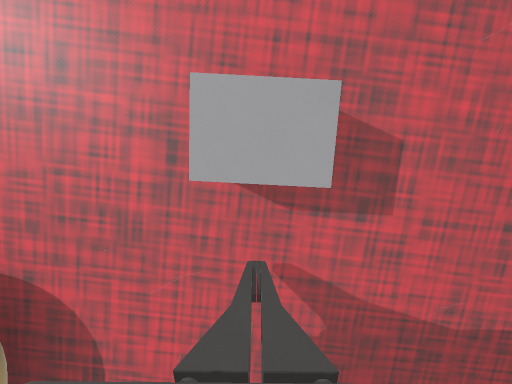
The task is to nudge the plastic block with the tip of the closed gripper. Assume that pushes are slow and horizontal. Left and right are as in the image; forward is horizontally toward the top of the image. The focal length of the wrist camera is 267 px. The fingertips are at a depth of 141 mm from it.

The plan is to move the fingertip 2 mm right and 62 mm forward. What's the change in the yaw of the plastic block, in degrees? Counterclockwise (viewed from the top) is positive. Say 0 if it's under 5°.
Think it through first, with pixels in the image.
The push goes from (256, 264) to (260, 145).
In the image, it goes mostly up.
The center of mass is at (261, 134).
The push's line passes through the center of mass.
Pushing up, through the center of mass, slides it with almost no turn.
Answer: 0
